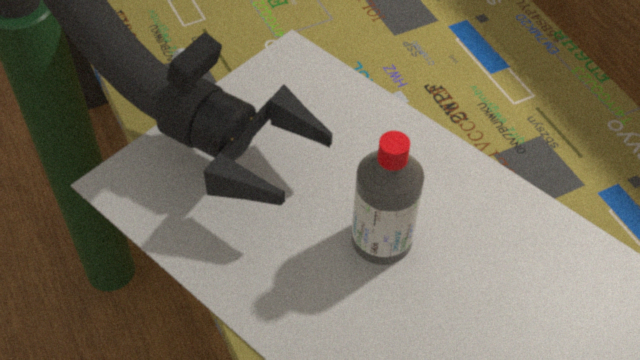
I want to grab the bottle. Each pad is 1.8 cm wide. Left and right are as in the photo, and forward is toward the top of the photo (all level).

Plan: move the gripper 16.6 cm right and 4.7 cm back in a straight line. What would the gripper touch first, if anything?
The bottle
